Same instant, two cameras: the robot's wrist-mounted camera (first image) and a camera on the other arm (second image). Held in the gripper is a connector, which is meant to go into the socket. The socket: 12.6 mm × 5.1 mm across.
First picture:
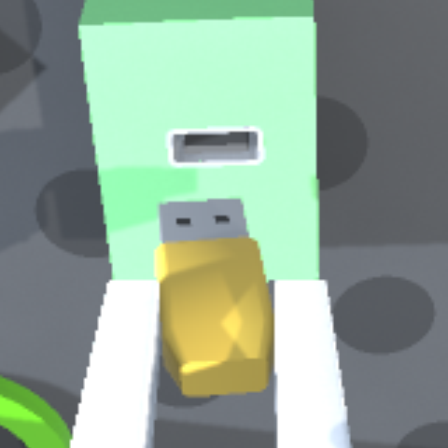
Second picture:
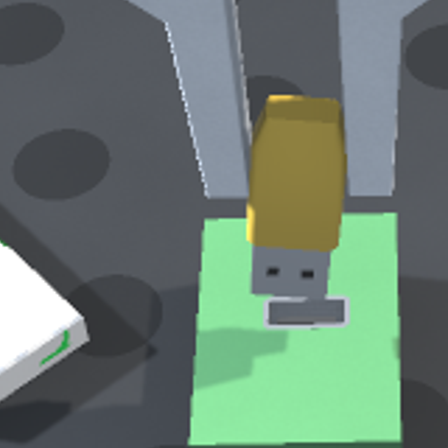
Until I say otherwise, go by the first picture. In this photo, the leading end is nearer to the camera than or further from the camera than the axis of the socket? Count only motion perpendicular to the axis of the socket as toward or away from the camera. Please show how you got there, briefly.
The first picture: leading end at (200, 212), socket at (215, 146)
The second picture: leading end at (288, 288), socket at (306, 312)
Let g be the gap along the axis, d the offset away from the first picture's camera, and s the offset to the right in the first picture
s ≈ -1.6 mm
In the first picture it looks 9.4 mm out along the axis: 0.56 g + 0.83 d + 0.01 s = 9.4
In the second picture it looks 4.1 mm out along the axis: 0.63 g - 0.76 d - 0.16 s = 4.1
Solving: g = 10.9 mm, d = 4.0 mm
Final answer: further
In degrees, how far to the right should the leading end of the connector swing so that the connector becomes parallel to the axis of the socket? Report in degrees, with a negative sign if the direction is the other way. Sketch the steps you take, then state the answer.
Leading end at (200, 212)
30 mm back along its center line: (219, 342)
If it were straight, that would be at (191, 356)
The difference has a component of 27.4 px to the right
At about 8.09 px/mm, that's 27.4 / 8.09 = 3.4 mm
Its back end leans asin(3.4 / 30) = 7° that way, so its leading end points to the left
Final answer: 7
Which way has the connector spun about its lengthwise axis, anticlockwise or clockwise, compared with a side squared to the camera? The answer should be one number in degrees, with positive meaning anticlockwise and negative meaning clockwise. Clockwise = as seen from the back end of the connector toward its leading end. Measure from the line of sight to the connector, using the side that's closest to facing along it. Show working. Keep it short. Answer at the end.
Across its leading end, its midline runs from (158, 215) to (242, 209)
Square to the camera, that would run from (158, 218) to (241, 206)
So it's rolled about 5° clockwise
Final answer: -5
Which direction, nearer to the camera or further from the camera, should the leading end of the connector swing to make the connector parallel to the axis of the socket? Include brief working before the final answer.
Leading end at (200, 212)
30 mm back along its center line: (219, 342)
If it were straight, that would be at (191, 356)
The difference has a component of 14.4 px nearer to the camera
At about 5.91 px/mm, that's 14.4 / 5.91 = 2.4 mm
Its back end leans asin(2.4 / 30) = 5° that way, so its leading end points further from the camera
Final answer: nearer
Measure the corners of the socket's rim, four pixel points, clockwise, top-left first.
(171, 134), (257, 131), (258, 159), (174, 162)
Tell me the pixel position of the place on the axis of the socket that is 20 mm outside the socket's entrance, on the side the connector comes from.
(211, 229)
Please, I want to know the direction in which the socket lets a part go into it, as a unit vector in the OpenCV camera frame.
[0.00, -0.61, 0.79]
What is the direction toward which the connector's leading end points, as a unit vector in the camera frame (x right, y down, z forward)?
[-0.12, -0.55, 0.83]
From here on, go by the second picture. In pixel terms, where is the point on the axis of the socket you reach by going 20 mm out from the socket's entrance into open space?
(298, 230)
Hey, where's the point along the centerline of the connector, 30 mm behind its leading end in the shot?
(300, 144)
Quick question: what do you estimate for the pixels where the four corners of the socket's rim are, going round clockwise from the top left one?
(268, 301), (345, 299), (345, 323), (267, 325)
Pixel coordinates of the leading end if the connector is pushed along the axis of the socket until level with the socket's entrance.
(293, 331)
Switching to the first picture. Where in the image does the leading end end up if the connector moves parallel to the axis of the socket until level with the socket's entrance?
(203, 168)
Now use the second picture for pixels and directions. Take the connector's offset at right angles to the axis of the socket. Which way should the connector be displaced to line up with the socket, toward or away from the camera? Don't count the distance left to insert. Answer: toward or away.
away
